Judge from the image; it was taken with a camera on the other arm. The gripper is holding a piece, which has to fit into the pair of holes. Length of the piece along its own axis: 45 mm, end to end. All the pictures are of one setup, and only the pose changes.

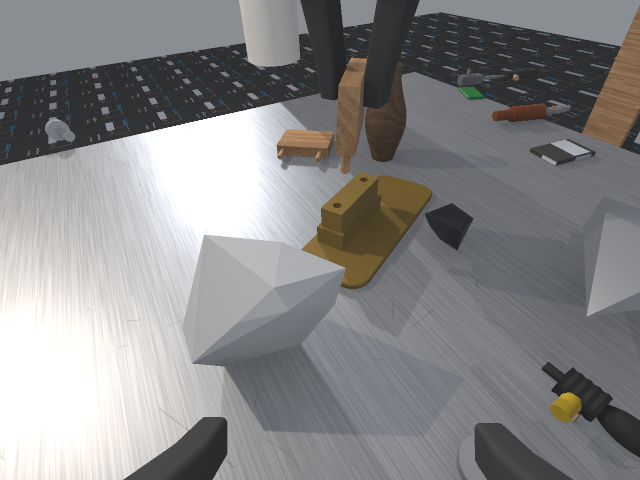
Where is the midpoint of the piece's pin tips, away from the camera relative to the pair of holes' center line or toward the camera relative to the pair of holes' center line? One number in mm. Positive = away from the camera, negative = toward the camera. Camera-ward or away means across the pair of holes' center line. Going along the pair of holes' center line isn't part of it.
-3.4
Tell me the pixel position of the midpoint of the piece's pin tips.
[348, 157]

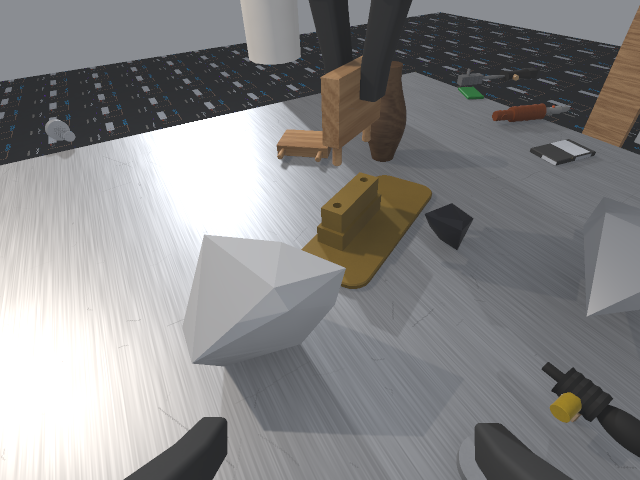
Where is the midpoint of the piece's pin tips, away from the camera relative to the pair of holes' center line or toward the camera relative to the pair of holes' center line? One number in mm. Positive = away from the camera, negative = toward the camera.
0.0
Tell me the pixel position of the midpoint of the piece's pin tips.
[352, 152]

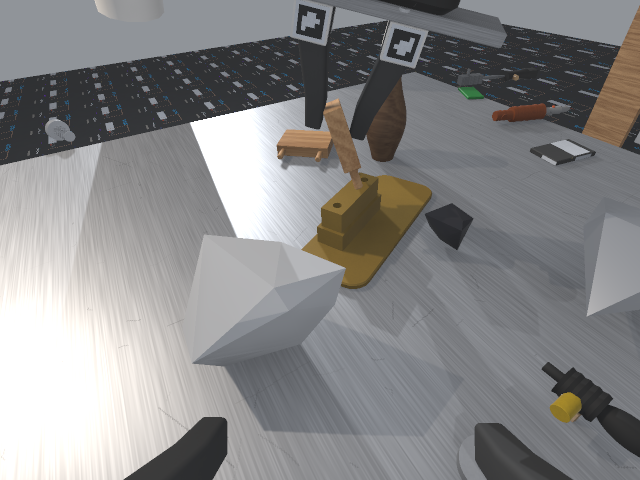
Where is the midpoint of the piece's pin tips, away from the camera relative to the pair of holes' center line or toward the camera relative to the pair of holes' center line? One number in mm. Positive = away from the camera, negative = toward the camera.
6.3
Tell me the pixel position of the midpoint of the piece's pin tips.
[357, 179]

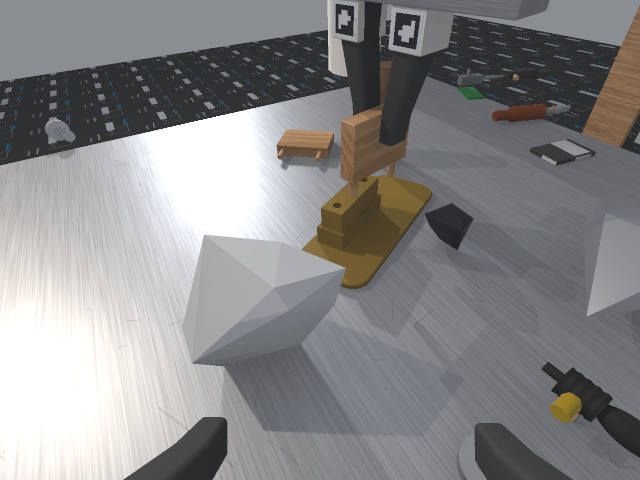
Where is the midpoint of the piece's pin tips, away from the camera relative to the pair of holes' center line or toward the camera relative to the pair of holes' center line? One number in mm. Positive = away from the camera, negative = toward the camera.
2.8
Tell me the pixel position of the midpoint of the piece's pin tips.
[372, 185]

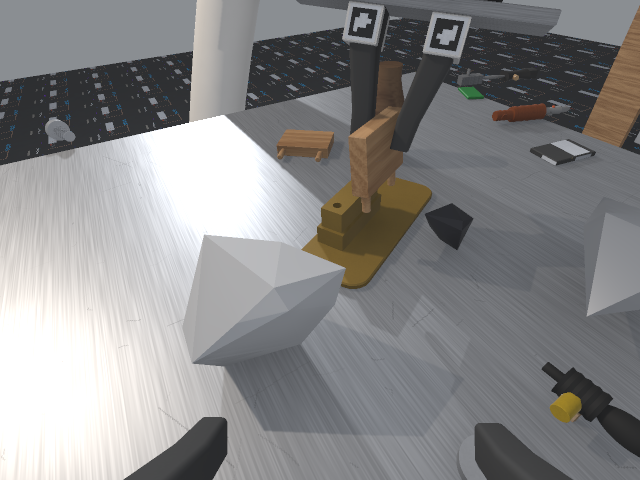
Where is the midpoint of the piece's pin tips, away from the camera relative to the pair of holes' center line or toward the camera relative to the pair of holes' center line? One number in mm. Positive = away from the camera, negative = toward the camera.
-5.4
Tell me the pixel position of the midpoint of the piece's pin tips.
[379, 197]
